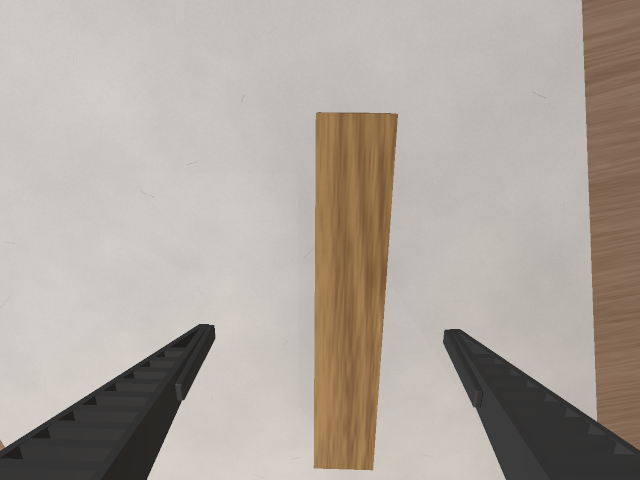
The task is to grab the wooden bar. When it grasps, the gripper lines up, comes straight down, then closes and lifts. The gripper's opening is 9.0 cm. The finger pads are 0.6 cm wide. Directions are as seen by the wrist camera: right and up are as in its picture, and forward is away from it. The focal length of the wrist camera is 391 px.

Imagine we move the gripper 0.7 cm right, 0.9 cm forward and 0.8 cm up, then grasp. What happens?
It's held firmly, and lifts cleanly.

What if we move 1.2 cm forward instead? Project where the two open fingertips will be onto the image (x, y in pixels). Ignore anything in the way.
(223, 324) and (434, 328)

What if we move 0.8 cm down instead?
(215, 350) and (443, 355)
